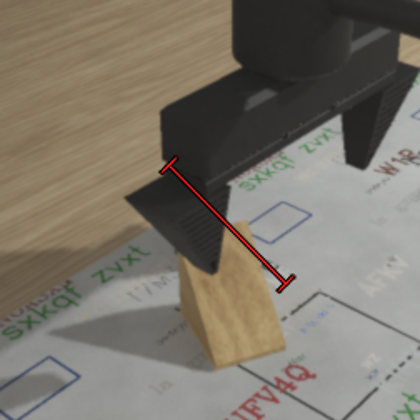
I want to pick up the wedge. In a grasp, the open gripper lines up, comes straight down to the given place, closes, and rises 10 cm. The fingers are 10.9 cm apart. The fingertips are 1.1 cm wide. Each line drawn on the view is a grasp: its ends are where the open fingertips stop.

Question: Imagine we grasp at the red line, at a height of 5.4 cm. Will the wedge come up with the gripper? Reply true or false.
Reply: false
